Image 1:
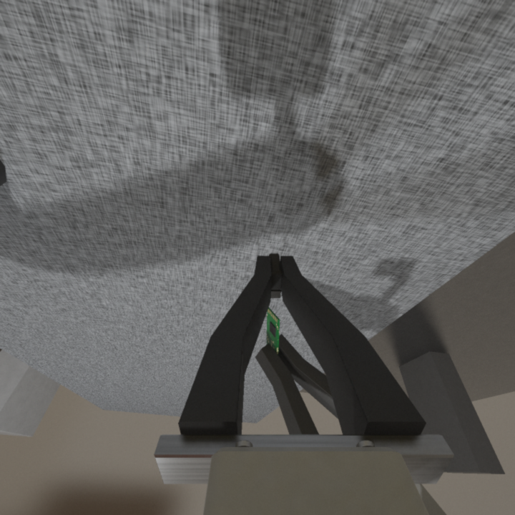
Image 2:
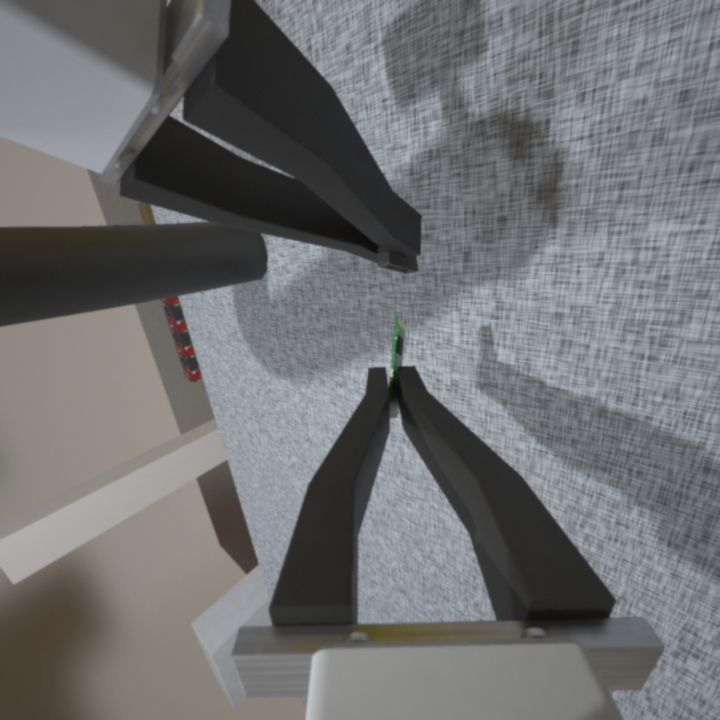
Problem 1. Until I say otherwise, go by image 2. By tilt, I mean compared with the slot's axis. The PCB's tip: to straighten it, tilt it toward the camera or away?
Toward, by 10°.
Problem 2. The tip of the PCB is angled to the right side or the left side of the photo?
It is angled to the right side.
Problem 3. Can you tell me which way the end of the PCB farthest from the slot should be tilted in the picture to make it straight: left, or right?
Right
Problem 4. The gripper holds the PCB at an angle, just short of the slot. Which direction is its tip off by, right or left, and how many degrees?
Right, 7 degrees
